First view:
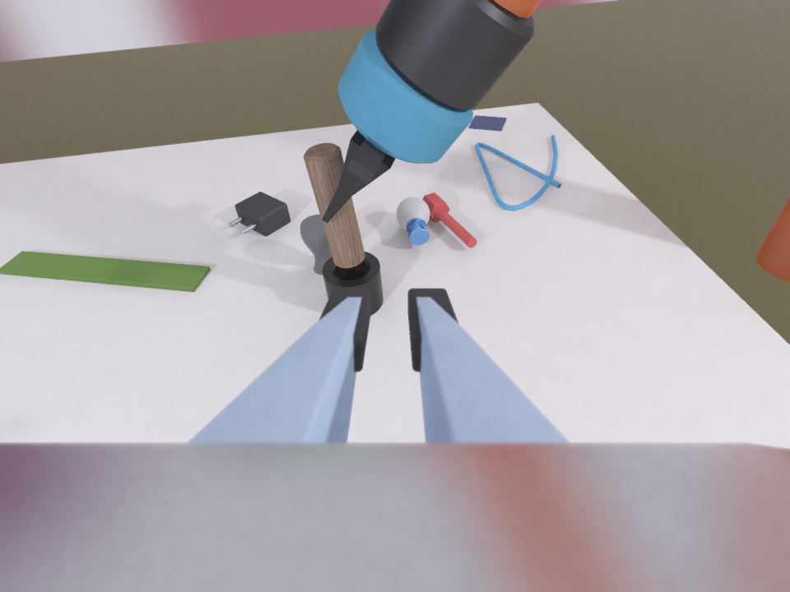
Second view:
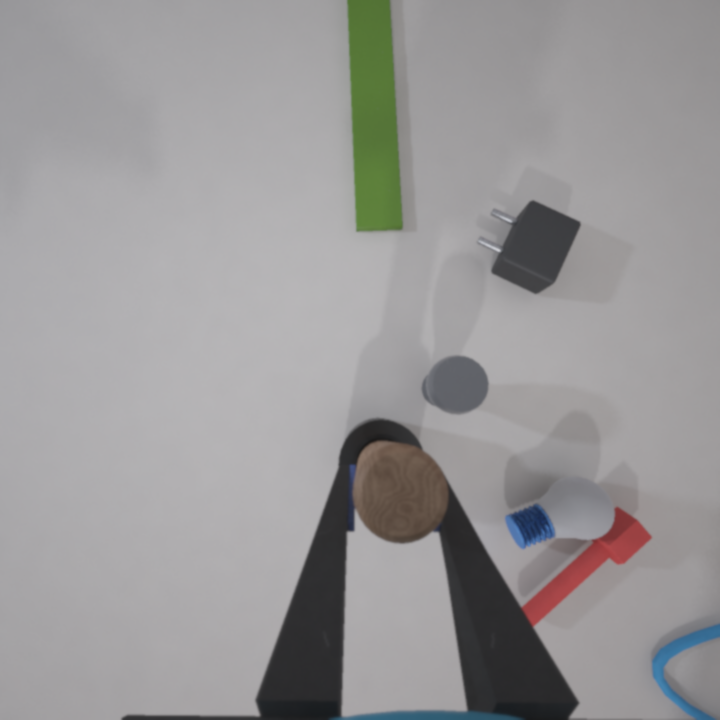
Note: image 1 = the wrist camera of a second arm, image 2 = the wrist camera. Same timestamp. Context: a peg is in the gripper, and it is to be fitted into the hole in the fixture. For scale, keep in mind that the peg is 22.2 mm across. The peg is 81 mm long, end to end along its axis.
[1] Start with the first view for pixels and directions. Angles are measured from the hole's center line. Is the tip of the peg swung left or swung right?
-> It's swung right.

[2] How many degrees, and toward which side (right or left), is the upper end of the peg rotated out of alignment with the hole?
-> 4.5° to the left

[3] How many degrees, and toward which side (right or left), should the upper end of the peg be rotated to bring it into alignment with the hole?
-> 4.5° to the right
